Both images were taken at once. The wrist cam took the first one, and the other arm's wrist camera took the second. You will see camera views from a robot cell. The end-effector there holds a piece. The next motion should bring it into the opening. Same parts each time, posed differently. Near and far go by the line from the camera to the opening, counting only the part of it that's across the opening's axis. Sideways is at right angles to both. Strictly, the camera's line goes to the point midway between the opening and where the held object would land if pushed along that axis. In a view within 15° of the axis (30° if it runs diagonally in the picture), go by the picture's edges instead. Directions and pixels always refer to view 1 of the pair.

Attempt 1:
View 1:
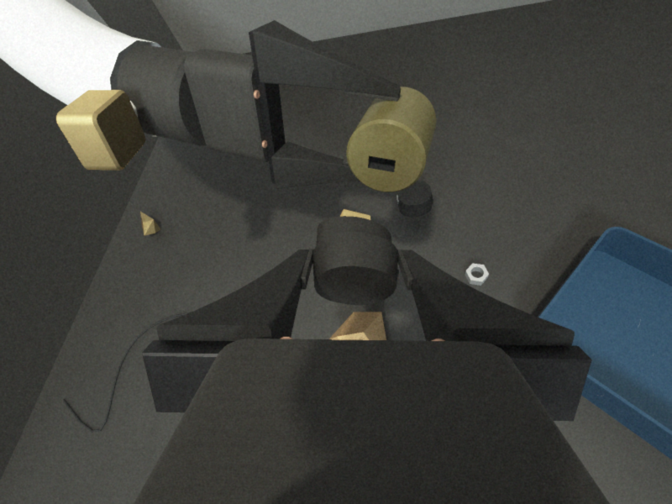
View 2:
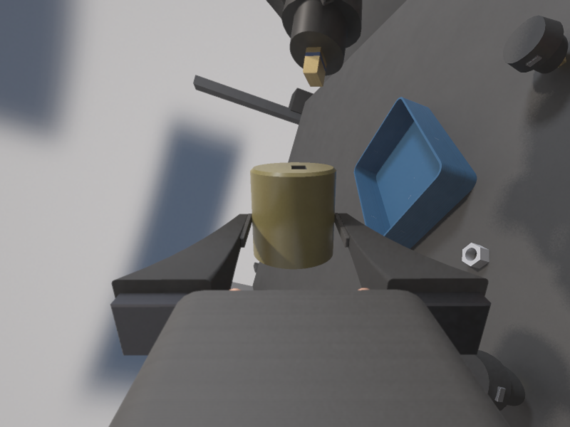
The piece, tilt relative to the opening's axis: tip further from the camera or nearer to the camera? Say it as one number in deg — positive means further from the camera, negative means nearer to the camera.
-4

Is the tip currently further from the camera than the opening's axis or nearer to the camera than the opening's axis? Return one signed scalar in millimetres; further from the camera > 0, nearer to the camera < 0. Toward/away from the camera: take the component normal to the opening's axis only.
7.4

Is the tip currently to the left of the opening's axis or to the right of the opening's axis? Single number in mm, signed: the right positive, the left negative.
-1.7

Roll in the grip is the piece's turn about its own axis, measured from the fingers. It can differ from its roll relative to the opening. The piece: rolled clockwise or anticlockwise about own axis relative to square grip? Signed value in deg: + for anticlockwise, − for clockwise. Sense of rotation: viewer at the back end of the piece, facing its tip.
-19

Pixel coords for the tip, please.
x=354, y=216

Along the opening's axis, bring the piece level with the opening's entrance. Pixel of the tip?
x=374, y=172

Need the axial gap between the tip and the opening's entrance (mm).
41.8 mm

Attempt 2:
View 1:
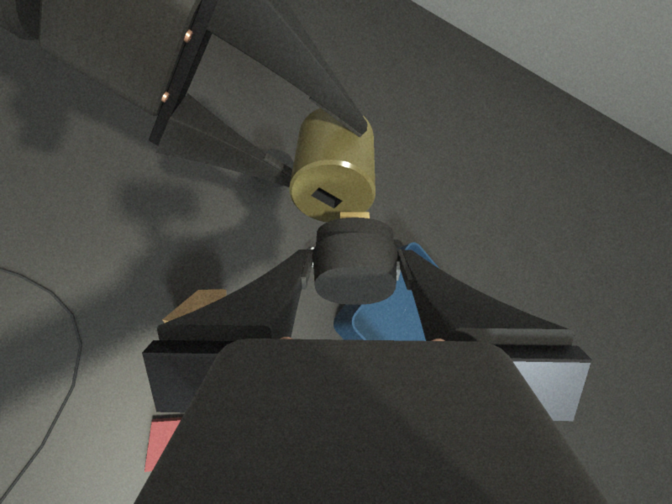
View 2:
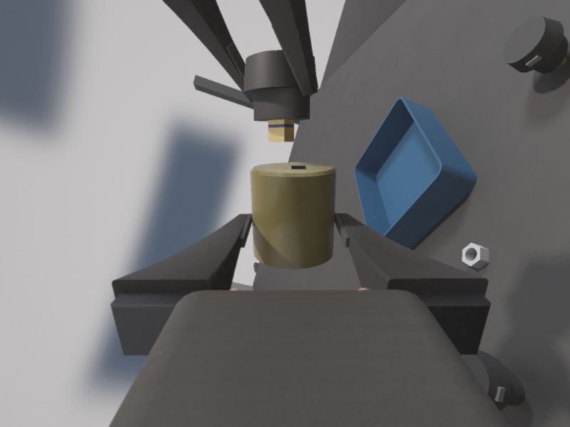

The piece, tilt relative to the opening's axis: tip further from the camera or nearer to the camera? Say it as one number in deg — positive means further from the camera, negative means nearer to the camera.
-1

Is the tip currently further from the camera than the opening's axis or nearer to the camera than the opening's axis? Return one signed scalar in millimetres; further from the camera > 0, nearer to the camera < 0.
-0.9

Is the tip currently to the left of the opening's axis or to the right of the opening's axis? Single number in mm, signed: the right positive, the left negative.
14.9

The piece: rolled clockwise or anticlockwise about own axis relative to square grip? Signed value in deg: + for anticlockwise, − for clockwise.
0

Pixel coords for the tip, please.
x=354, y=216

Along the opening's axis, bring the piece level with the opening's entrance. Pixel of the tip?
x=354, y=198

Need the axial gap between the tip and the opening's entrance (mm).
12.6 mm

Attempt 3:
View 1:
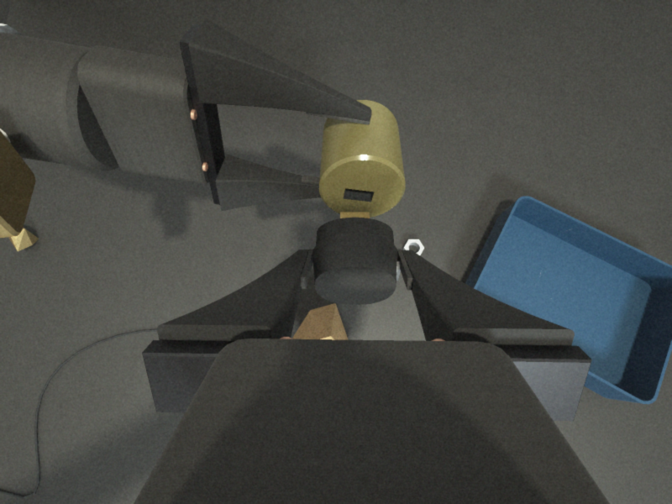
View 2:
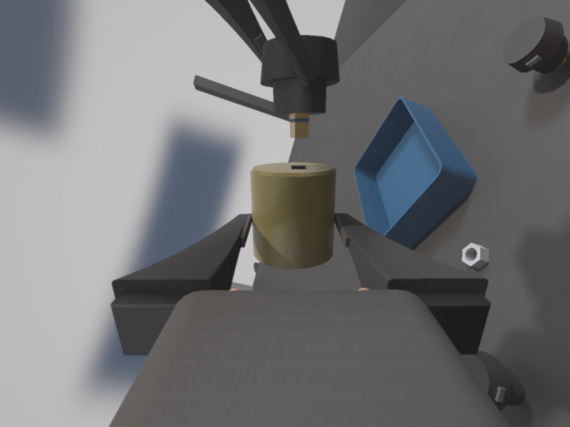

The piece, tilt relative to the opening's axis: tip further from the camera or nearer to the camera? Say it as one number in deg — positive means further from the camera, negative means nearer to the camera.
0

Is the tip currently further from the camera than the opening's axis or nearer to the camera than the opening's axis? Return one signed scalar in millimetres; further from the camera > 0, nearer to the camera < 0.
-0.5

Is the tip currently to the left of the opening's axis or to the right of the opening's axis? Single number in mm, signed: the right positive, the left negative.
-2.2

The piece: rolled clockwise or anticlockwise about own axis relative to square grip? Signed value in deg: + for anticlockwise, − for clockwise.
0

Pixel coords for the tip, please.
x=354, y=216

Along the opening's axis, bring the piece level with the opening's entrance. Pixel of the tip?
x=354, y=194

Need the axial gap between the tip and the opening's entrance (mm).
15.2 mm

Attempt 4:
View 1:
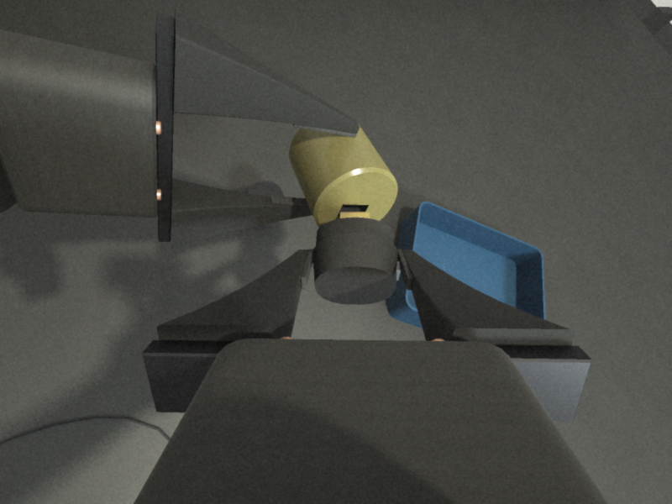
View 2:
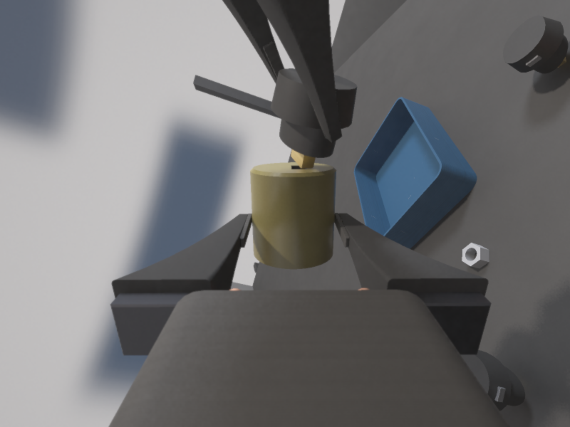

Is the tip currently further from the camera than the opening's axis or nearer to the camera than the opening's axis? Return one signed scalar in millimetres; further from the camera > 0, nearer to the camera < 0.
1.4

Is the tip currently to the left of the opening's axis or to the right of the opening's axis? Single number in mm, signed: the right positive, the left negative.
-0.8

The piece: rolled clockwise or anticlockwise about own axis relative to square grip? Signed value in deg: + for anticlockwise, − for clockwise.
0

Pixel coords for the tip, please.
x=354, y=216

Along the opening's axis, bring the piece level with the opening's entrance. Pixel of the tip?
x=352, y=212

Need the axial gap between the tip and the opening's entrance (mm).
2.7 mm

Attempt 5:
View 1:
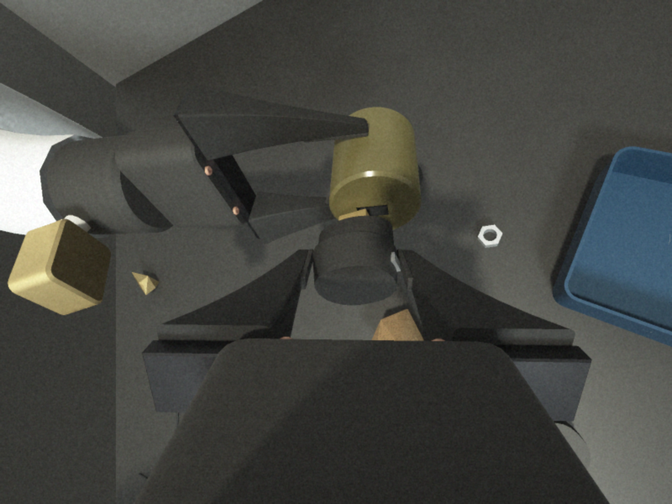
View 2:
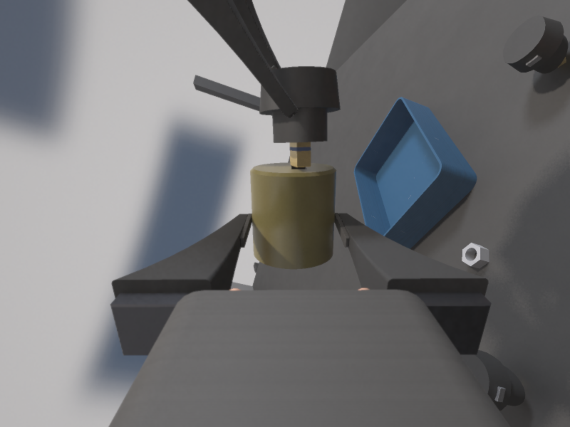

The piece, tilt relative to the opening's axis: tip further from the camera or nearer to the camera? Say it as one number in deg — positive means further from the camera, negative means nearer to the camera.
2

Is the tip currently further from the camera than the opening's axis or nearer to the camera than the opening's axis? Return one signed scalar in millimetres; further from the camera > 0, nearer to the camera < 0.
1.8

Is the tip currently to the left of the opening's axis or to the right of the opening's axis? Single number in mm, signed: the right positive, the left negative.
-9.0

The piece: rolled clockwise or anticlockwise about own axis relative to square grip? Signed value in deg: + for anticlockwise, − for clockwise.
23

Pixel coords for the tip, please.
x=354, y=216

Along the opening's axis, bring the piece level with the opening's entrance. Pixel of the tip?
x=354, y=213

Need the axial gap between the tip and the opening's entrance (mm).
1.9 mm
